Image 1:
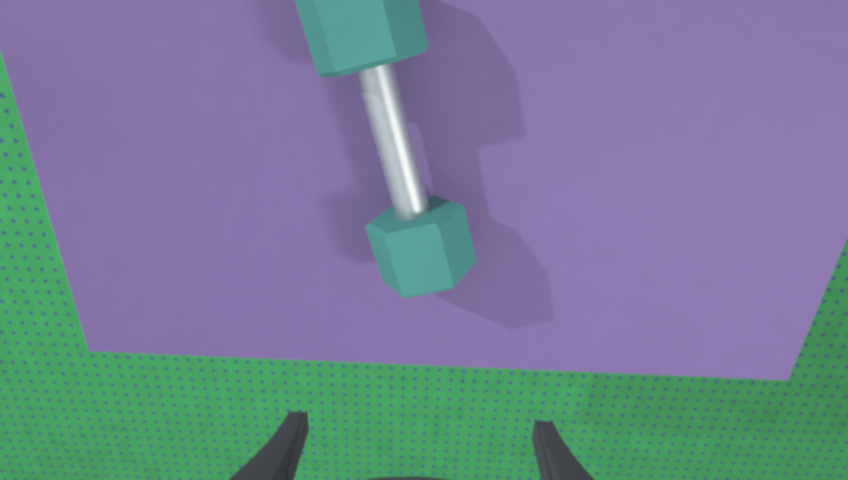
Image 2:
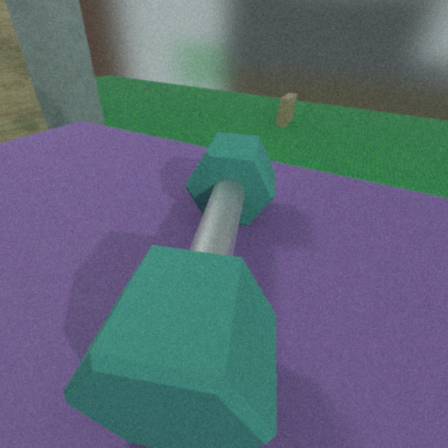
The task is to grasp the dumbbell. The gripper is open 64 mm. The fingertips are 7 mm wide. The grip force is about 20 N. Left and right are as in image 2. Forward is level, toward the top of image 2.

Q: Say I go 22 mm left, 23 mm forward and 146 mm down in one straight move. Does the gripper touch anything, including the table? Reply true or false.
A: false
